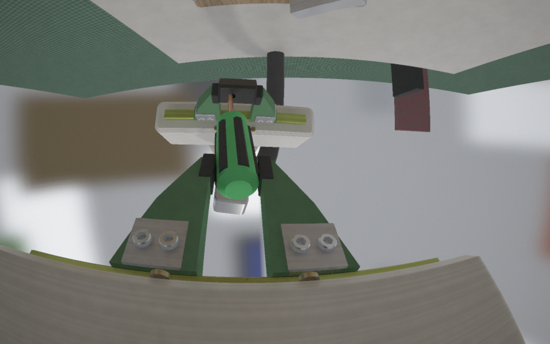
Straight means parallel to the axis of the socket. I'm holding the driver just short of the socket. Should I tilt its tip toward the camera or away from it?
Away from the camera.
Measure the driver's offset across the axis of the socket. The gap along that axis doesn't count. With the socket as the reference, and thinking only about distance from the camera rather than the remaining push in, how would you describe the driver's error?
Closer to the camera than the target
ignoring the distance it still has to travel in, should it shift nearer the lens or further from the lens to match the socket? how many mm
further from the lens, 1.6 mm
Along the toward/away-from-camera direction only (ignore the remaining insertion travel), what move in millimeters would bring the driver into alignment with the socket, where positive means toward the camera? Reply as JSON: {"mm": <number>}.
{"mm": -1.6}
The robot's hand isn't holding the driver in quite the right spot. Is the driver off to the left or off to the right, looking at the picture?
It's off to the left.
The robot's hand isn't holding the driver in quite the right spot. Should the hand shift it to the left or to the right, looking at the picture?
It should shift it to the right.
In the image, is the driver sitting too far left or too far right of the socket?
Left
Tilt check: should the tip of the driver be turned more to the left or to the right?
right
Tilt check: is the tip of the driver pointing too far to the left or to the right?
left
